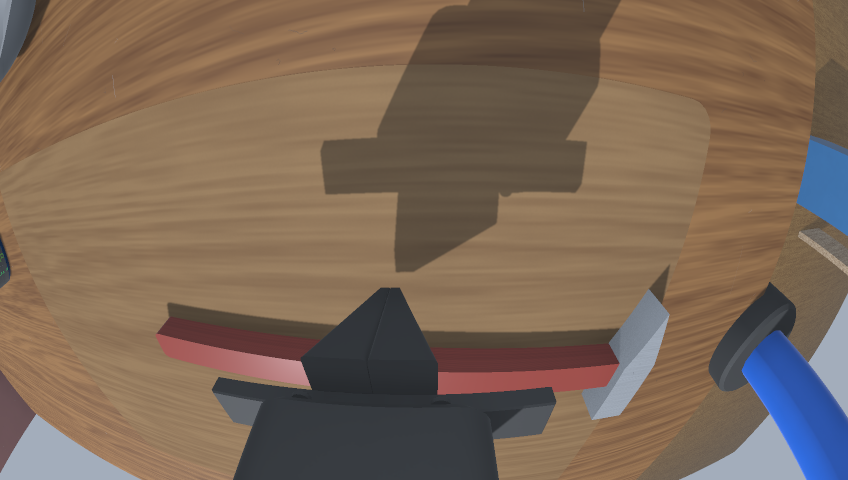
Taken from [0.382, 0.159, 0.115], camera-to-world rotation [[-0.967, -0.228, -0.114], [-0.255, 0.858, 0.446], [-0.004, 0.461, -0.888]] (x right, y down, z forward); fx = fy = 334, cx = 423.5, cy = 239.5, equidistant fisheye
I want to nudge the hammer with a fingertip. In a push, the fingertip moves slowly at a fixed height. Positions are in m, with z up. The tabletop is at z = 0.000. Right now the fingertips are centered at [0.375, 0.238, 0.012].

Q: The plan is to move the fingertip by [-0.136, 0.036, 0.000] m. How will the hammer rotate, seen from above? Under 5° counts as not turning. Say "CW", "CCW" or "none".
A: CCW
